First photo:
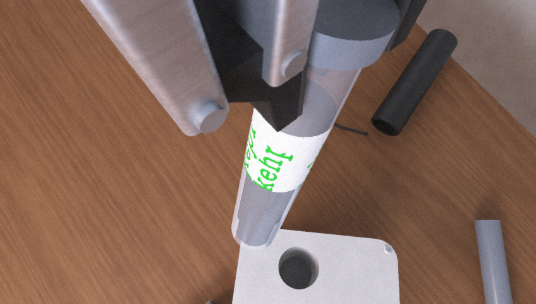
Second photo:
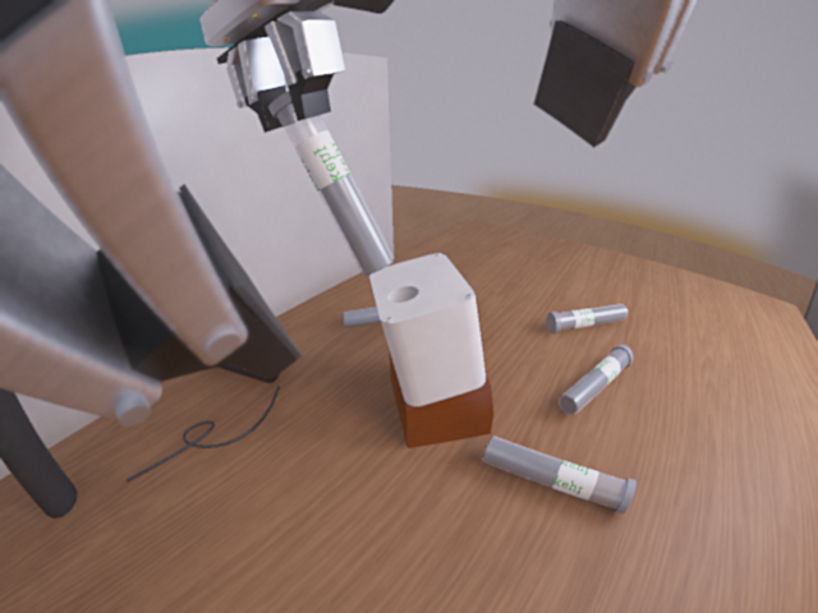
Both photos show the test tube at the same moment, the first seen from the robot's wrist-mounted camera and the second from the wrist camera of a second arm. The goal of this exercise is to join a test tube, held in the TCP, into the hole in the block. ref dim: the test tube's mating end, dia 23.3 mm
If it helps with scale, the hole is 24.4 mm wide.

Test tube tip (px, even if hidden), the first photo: (254, 228)
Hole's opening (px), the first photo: (298, 267)
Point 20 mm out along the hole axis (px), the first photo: (300, 263)
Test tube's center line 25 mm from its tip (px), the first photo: (261, 207)
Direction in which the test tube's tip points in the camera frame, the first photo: [-0.18, 0.56, 0.81]
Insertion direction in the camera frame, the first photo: [0.02, 0.41, 0.91]
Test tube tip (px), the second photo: (378, 267)
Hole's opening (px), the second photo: (403, 294)
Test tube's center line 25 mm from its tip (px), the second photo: (360, 233)
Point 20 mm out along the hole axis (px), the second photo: (397, 270)
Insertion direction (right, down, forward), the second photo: [0.22, 0.84, 0.50]
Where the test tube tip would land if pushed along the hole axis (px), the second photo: (391, 315)
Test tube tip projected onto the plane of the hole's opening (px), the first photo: (258, 240)
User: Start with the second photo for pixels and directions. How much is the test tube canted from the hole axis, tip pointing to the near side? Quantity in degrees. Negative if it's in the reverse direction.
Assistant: +10
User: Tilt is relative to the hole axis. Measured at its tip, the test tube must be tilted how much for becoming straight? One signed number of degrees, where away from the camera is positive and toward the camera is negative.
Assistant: +10°
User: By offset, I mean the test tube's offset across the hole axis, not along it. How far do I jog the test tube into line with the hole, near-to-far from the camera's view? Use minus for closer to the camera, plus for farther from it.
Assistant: +26.1 mm
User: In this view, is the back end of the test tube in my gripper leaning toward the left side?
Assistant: Yes
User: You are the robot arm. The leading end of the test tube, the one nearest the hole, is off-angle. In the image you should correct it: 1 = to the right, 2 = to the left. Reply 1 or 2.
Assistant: 2
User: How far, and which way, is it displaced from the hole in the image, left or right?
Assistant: 11.9 mm left
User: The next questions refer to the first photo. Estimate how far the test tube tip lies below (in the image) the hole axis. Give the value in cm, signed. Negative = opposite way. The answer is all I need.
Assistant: -1.56
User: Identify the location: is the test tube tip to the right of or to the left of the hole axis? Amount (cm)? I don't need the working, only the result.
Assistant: 2.40 cm left
